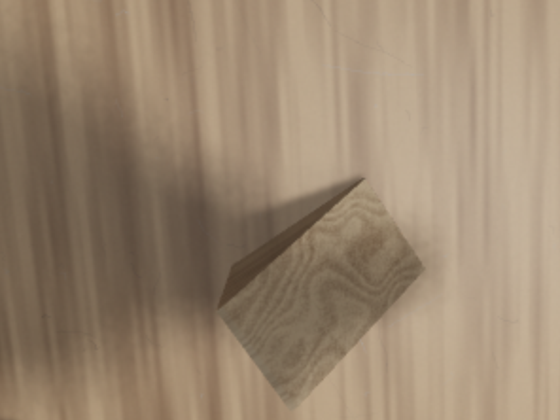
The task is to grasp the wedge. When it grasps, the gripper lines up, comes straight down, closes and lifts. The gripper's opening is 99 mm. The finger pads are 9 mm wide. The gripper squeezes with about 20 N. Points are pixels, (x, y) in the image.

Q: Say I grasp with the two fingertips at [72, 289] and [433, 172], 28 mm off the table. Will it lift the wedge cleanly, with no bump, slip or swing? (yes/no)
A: no
